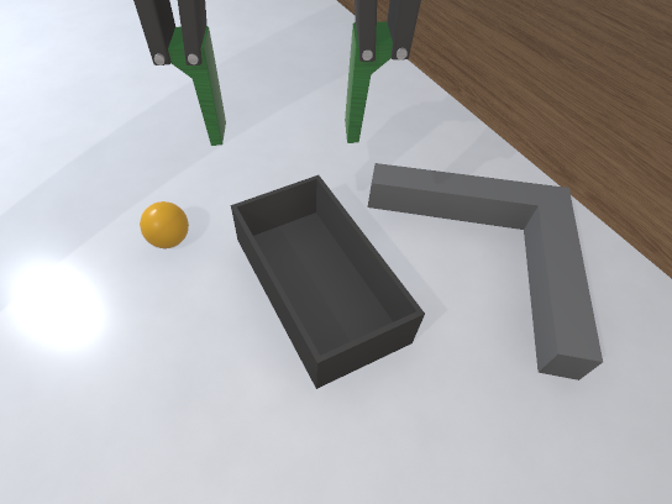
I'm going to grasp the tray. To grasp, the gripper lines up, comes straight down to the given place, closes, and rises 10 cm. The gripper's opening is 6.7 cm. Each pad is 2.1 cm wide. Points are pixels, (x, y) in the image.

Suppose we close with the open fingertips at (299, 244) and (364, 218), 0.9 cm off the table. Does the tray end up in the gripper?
Yes.
